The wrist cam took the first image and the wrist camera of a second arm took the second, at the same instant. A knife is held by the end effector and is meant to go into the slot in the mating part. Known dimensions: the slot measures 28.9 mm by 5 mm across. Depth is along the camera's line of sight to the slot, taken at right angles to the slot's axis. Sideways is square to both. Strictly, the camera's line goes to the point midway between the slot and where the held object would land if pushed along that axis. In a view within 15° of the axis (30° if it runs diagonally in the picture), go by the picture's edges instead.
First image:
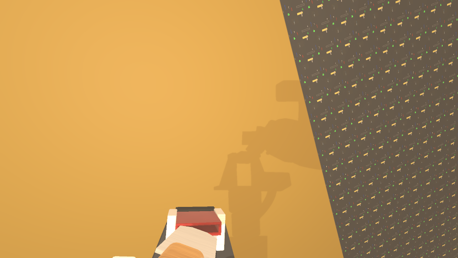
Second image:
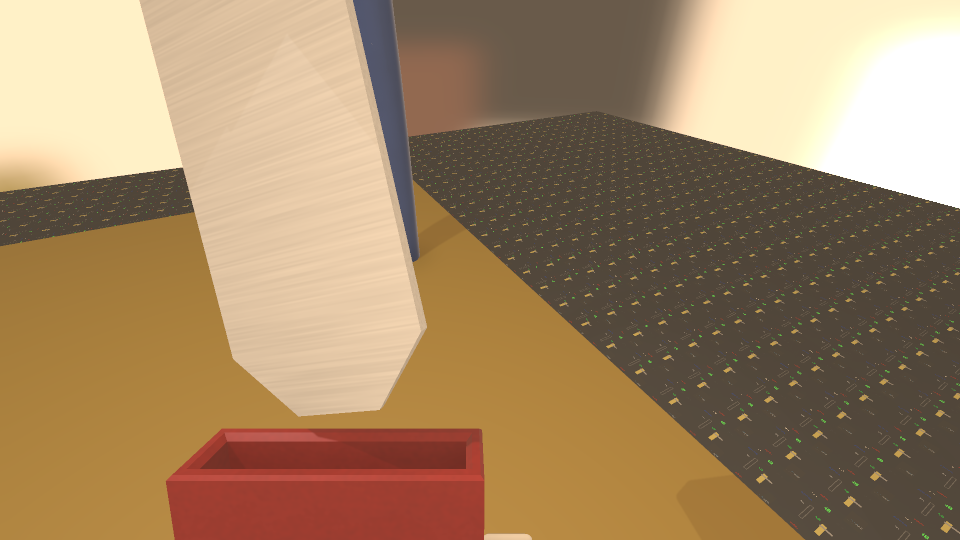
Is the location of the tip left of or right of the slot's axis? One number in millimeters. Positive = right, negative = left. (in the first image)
0.3

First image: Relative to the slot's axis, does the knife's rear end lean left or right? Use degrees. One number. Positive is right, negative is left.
-9.6

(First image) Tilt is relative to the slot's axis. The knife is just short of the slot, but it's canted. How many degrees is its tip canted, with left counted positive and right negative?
-9.6°

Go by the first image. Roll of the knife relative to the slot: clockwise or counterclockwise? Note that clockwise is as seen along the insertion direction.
Clockwise

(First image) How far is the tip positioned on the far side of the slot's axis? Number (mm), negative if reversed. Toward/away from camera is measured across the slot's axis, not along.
-0.8

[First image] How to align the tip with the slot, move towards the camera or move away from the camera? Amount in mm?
0.8 mm away

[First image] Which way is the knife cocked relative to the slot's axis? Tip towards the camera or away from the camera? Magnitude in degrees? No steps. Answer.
9.9° away

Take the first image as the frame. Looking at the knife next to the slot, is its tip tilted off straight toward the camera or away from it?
Its tip is tilted off away from the camera.
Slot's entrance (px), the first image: [199, 229]
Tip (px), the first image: [199, 230]
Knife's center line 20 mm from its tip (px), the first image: [195, 238]
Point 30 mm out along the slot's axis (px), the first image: [203, 248]
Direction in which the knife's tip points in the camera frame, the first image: [-0.01, 0.31, 0.95]
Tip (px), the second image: [339, 411]
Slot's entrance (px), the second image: [339, 449]
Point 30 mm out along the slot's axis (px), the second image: [322, 180]
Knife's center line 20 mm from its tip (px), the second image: [297, 240]
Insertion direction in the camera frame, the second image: [0.00, 0.99, 0.17]
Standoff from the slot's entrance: 4.2 mm
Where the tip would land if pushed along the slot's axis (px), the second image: [341, 445]
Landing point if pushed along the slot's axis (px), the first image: [199, 228]

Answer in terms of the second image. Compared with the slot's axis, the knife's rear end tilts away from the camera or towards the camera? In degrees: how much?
10.1° away

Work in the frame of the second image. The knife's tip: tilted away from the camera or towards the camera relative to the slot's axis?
Towards
